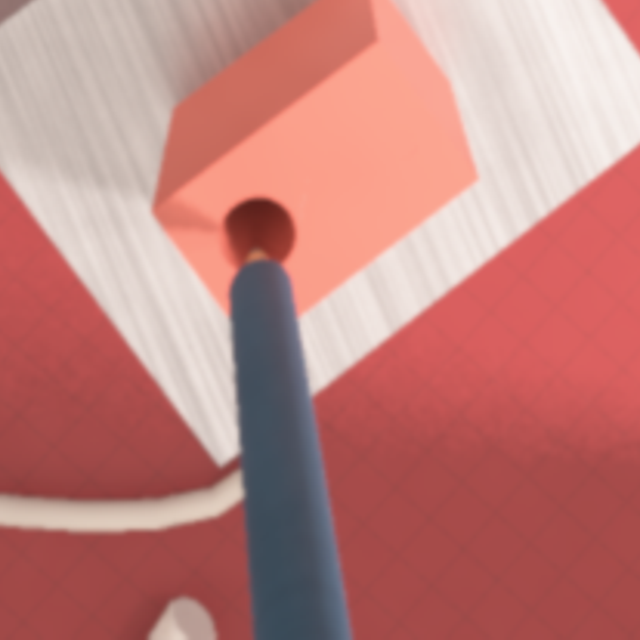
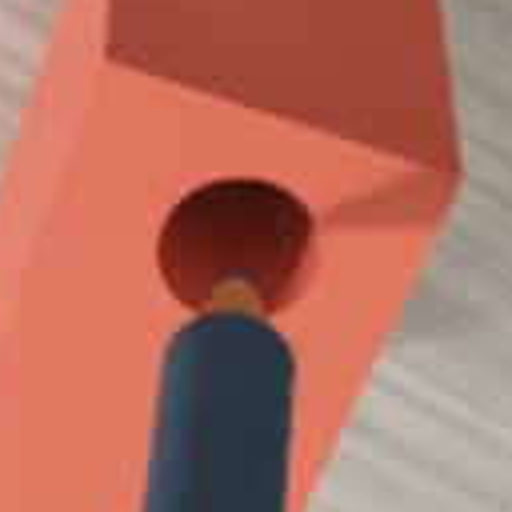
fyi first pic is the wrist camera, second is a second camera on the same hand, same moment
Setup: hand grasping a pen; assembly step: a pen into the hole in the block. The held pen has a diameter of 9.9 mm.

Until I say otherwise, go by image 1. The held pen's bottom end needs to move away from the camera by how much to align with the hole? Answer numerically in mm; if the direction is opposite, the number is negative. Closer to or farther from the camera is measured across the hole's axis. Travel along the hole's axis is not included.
0
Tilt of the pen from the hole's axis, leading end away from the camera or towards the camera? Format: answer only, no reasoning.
Away
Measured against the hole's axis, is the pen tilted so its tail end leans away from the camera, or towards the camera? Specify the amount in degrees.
Towards, 2°
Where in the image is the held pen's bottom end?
(255,251)
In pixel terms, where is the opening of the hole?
(257,235)
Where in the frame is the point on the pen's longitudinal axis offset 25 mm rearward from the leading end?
(266,339)
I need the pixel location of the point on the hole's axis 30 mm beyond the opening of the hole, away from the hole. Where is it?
(252,345)
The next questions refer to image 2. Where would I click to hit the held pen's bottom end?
(237,272)
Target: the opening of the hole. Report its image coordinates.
(238,251)
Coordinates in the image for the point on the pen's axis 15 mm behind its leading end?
(225,389)
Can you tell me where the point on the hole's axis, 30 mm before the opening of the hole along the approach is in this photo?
(240,469)
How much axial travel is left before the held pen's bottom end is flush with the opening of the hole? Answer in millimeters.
4 mm
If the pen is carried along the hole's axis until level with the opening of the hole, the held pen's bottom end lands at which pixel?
(237,246)
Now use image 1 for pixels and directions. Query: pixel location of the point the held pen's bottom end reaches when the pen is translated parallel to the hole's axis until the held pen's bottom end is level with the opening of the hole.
(256,238)
